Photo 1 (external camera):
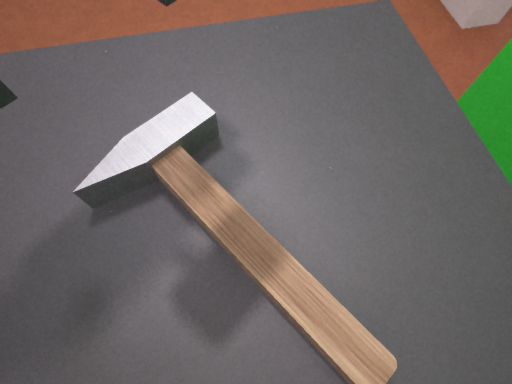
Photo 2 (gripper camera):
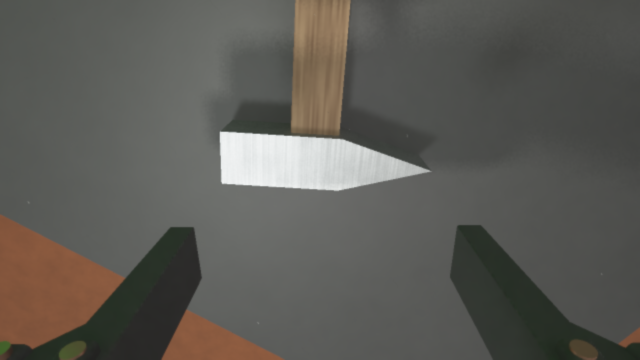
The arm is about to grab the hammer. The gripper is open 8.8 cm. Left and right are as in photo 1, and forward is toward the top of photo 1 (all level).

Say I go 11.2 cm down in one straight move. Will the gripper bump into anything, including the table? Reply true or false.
true
